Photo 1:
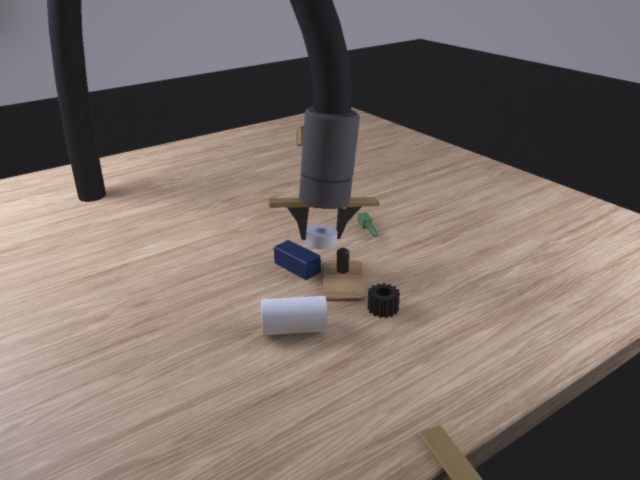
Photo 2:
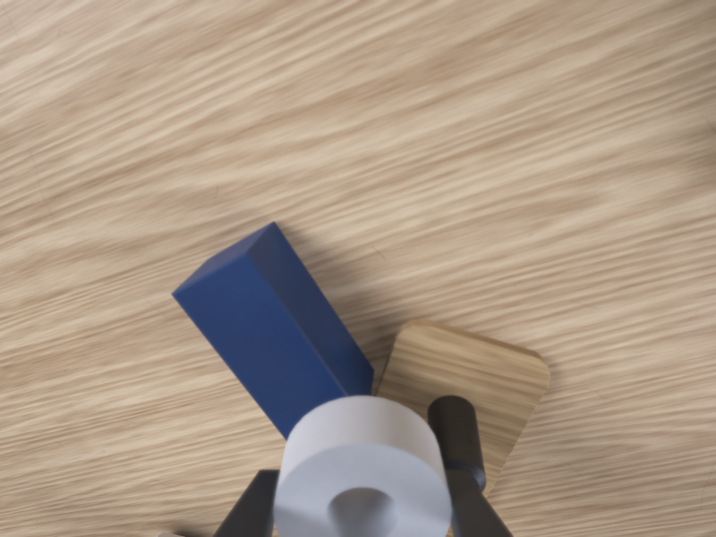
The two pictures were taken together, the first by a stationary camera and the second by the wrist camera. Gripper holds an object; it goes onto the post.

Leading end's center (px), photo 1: (320, 242)
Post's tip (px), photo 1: (343, 250)
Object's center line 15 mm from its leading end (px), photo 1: (321, 231)
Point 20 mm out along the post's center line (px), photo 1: (343, 235)
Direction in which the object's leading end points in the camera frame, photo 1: [-0.09, 0.91, 0.41]
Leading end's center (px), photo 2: (361, 460)
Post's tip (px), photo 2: (457, 487)
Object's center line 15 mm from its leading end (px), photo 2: (362, 511)
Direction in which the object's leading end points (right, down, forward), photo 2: [0.00, -0.35, 0.94]
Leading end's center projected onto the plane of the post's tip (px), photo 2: (364, 441)
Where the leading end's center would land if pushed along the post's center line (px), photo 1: (320, 247)

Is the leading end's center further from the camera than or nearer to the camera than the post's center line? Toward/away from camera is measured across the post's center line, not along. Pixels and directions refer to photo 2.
Nearer

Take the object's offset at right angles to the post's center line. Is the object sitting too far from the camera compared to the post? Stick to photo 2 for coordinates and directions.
No

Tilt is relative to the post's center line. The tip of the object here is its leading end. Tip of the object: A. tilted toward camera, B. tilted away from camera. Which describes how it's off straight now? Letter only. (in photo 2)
B

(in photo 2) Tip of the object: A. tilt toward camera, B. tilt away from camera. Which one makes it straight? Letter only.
A

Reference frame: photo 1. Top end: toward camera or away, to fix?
toward

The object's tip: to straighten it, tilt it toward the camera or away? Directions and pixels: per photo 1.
Away, by 5°.
